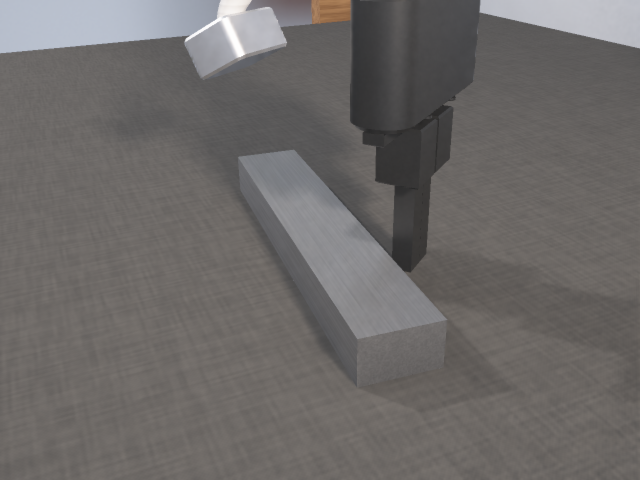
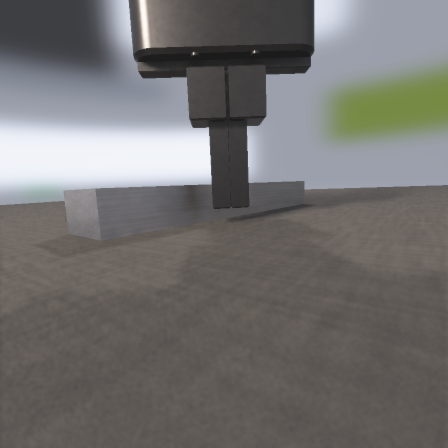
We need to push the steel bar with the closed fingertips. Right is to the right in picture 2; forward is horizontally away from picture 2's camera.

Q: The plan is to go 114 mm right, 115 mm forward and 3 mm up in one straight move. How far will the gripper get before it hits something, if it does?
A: All the way
